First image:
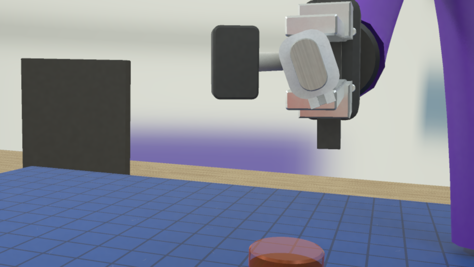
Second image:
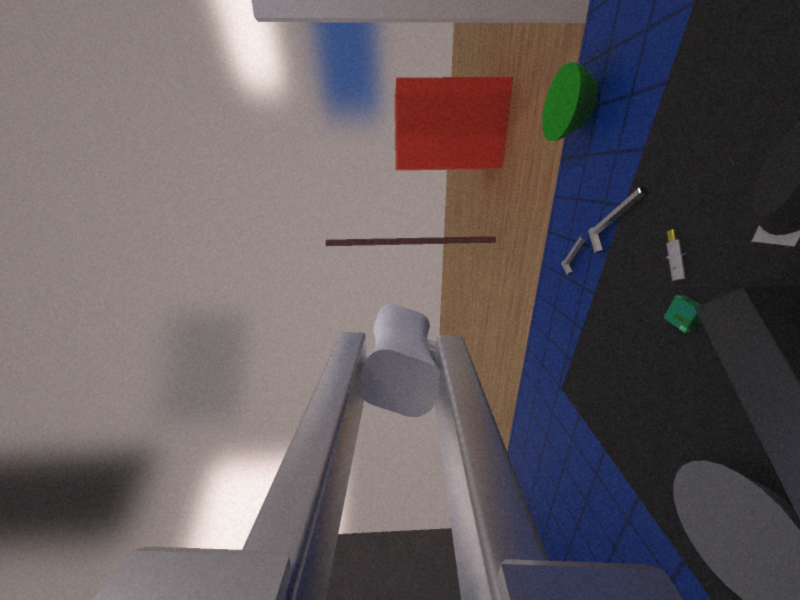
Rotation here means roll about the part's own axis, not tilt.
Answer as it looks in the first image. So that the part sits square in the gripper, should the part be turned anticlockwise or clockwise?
Clockwise
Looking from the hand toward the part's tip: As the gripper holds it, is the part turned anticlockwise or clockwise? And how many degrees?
Clockwise, 19°
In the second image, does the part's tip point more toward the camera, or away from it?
Away
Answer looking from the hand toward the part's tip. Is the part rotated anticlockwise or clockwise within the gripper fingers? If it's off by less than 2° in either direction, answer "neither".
Clockwise
